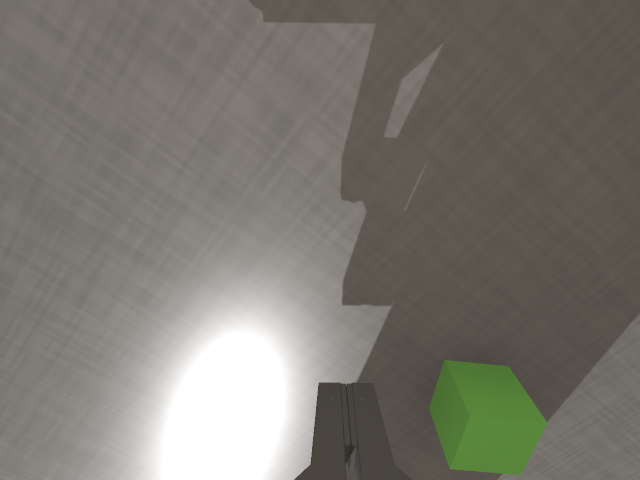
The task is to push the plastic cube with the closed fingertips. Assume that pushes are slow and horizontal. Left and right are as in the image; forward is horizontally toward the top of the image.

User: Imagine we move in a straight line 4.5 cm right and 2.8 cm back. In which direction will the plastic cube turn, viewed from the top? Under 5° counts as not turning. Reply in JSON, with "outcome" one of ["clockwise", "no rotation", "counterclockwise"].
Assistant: {"outcome": "counterclockwise"}
